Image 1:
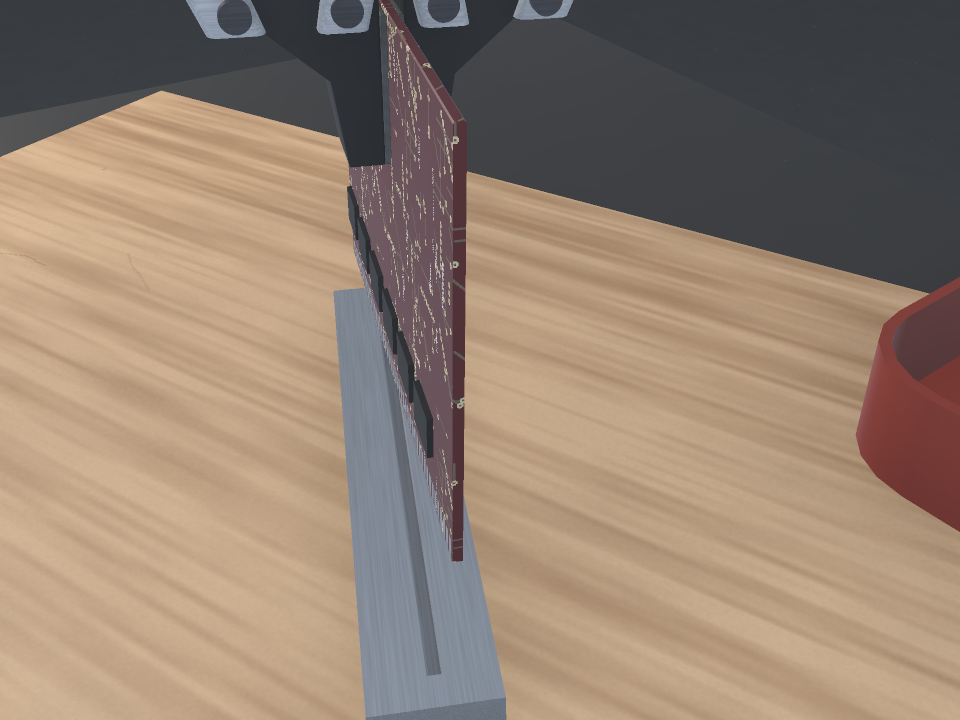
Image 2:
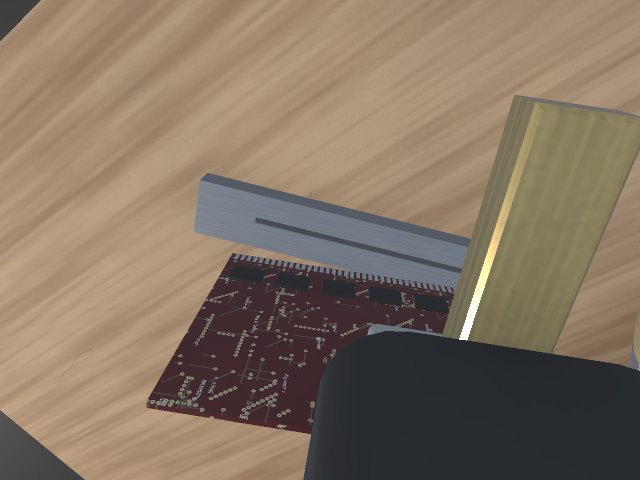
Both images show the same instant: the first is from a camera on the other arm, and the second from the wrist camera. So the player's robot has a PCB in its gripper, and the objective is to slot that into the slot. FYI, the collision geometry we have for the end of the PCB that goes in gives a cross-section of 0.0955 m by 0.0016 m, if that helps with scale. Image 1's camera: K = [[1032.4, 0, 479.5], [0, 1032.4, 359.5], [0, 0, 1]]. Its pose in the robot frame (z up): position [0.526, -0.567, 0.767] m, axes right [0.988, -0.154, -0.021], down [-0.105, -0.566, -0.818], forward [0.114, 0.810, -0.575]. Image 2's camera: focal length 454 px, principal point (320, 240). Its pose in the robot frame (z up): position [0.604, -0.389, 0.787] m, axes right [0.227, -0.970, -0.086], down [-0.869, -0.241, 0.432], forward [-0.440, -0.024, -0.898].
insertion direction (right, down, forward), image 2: [0.09, -0.43, 0.90]
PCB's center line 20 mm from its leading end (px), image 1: (394, 282)
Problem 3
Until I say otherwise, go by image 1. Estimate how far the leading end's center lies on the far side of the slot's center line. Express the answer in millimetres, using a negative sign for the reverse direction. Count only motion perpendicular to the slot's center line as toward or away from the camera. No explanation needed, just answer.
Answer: 2.9
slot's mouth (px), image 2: (380, 251)
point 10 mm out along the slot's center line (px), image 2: (381, 264)
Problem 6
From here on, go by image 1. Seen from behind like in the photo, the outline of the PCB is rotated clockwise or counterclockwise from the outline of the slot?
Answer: counterclockwise
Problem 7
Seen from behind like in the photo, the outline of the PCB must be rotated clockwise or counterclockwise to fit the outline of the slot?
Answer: clockwise
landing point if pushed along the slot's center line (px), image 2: (373, 249)
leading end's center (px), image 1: (397, 376)
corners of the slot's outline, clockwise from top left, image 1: (381, 340), (390, 339), (439, 661), (426, 663)
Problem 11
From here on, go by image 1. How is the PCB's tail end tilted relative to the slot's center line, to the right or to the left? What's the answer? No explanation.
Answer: right
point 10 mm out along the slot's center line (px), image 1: (401, 431)
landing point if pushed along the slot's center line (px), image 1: (404, 461)
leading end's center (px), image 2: (374, 277)
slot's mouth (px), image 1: (405, 471)
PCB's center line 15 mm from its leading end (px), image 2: (376, 300)
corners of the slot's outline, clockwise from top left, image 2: (261, 219), (500, 278), (498, 283), (260, 223)
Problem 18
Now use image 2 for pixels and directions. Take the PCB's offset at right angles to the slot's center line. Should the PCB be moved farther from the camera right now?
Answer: Yes
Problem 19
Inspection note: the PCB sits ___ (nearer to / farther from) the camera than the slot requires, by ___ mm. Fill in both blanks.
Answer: Nearer to, 1.1 mm
